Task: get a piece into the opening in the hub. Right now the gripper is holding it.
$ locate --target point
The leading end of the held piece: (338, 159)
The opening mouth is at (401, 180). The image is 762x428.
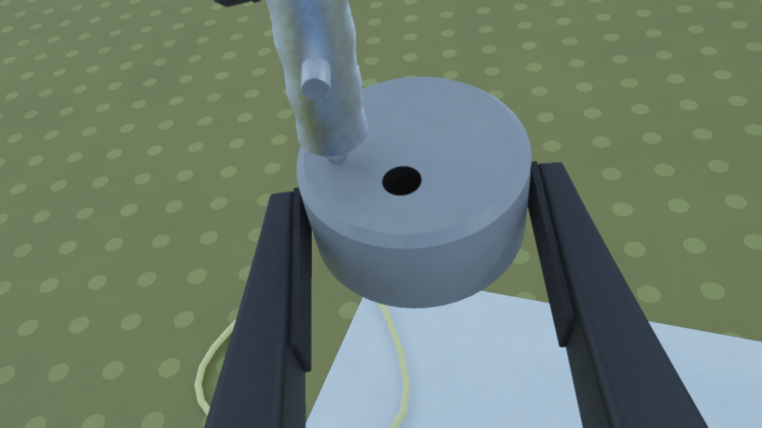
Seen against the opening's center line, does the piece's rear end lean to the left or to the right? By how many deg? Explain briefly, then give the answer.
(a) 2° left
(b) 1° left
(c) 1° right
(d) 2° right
Leading end at (338, 159)
20 mm back along its center line: (316, 42)
If it were straight, that would be at (311, 42)
The difference has a component of 4.9 px to the right
At about 8.44 px/mm, that's 4.9 / 8.44 = 0.6 mm
Its rear end leans asin(0.6 / 20) = 2° that way, so its leading end points to the left
So: d
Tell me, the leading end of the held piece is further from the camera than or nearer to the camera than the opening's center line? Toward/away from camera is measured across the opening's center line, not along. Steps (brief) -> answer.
Leading end at (338, 159), opening at (401, 180)
Gap along the axis ≈ 0.2 mm
Pushed straight in, it lands at (338, 160)
Its miss has a component of 31.6 px further from the camera
Scale that way ≈ 5.24 px/mm
Offset = 31.6 / 5.24 = 6.0 mm
So: further
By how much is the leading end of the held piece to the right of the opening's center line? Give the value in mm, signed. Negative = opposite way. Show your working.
Leading end at (338, 159), opening at (401, 180)
Gap along the axis ≈ 0.2 mm
Pushed straight in, it lands at (338, 160)
Its miss has a component of 58.8 px to the left
Scale that way ≈ 7.21 px/mm
Offset = 58.8 / 7.21 = 8.2 mm
So: -8.2
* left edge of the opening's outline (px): (382, 184)
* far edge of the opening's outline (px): (398, 166)
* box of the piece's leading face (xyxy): [330, 153, 345, 164]
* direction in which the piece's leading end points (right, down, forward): [0.08, 0.63, 0.77]
